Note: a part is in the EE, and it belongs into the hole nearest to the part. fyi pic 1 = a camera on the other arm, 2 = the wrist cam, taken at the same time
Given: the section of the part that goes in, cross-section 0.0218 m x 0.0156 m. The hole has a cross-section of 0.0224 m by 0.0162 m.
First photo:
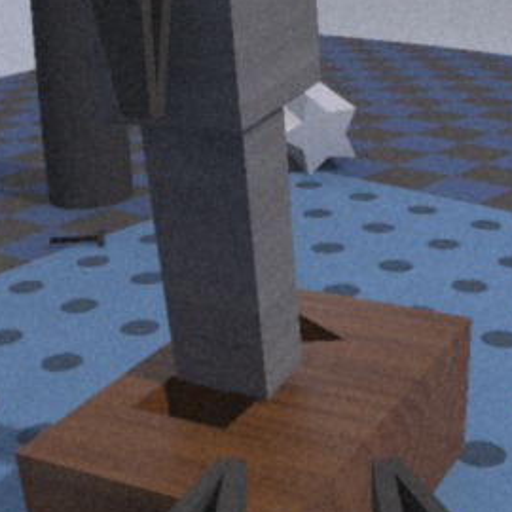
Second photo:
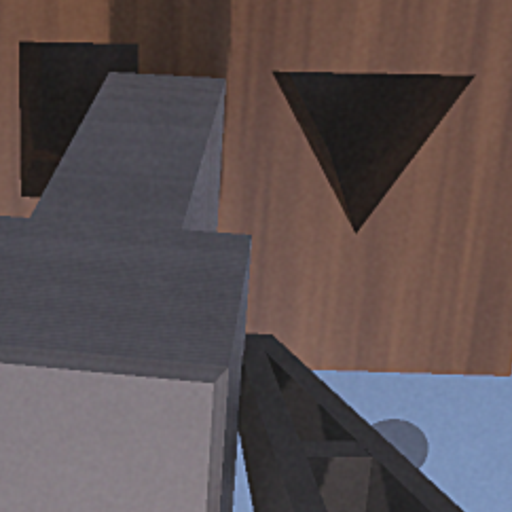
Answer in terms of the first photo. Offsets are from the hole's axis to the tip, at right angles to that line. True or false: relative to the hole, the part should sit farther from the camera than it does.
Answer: False

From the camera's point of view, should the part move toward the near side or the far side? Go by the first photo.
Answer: Toward the near side.

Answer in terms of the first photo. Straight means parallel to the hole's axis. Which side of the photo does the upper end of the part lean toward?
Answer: The left.

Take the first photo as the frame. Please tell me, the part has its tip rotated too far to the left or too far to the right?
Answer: Too far to the right.

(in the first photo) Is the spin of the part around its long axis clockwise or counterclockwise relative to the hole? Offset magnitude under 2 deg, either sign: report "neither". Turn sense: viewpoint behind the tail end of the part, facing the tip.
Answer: neither

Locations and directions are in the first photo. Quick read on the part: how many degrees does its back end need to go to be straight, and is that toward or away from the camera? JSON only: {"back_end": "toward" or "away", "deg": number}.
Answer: {"back_end": "away", "deg": 7}

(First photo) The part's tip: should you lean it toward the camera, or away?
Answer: toward
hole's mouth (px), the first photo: (197,400)
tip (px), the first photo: (240,374)
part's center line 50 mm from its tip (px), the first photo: (216,152)
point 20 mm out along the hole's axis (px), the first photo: (190,310)
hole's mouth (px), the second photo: (78,122)
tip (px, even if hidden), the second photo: (165,149)
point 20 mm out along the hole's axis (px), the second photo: (68,173)
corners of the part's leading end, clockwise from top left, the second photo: (118,77), (217,83), (210,218), (116,211)
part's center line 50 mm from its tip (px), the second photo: (105,313)
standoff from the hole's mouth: 1.2 mm
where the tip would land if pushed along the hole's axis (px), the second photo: (165,146)
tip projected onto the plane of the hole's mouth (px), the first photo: (240,379)

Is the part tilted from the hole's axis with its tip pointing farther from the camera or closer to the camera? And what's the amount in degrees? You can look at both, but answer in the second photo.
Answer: closer, 2 deg

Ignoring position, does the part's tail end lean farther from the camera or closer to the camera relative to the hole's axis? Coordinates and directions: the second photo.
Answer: farther
